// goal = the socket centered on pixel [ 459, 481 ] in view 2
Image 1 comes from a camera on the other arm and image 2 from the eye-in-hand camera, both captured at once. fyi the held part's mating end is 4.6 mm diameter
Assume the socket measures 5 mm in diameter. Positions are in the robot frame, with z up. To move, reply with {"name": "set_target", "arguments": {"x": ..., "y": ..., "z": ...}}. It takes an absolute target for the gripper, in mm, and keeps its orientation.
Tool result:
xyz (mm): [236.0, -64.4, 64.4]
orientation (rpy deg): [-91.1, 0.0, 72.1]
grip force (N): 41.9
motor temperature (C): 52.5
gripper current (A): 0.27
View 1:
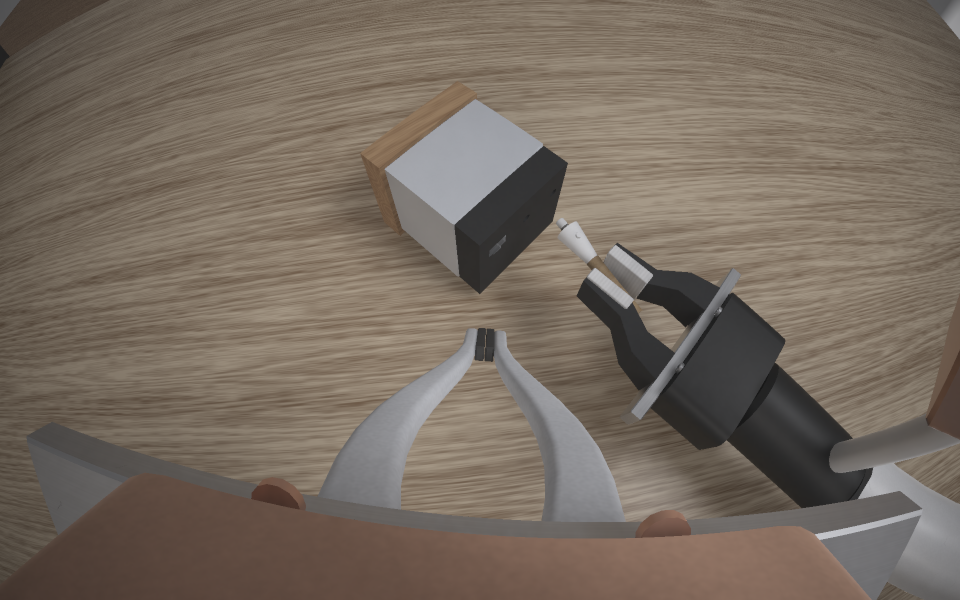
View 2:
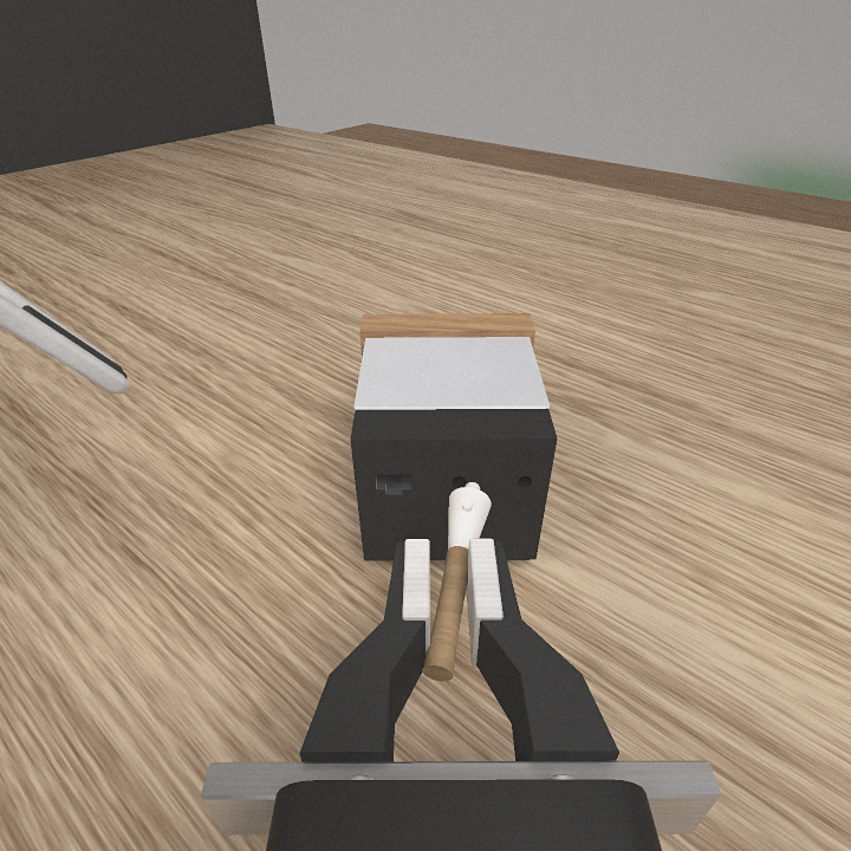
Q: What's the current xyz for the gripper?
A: [236.0, -64.4, 64.4]
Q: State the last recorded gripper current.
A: 0.27 A
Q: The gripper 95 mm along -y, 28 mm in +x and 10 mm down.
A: {"name": "set_target", "arguments": {"x": 264.0, "y": -159.4, "z": 54.4}}
